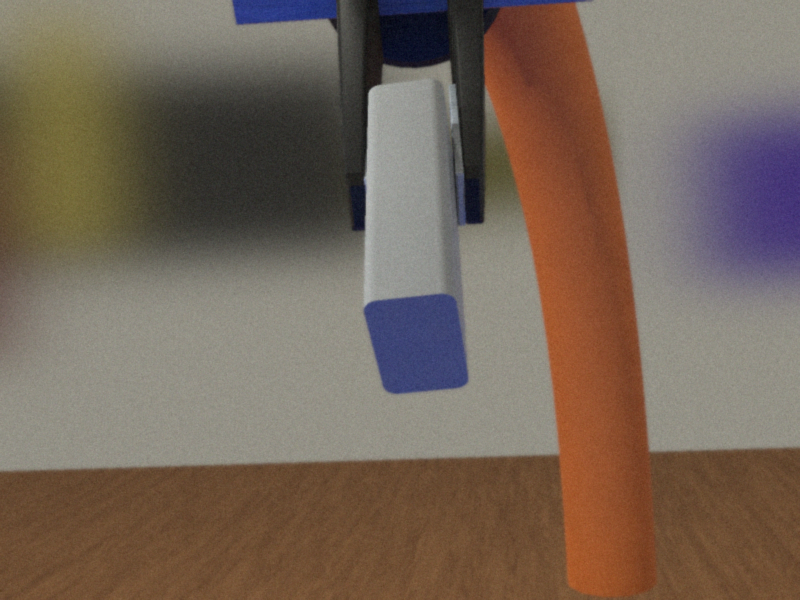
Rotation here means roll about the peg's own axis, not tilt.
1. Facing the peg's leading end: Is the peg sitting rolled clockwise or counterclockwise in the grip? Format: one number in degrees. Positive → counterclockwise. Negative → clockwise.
4
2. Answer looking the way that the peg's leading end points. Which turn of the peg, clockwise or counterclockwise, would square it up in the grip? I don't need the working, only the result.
counterclockwise
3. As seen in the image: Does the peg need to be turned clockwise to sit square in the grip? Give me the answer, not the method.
yes
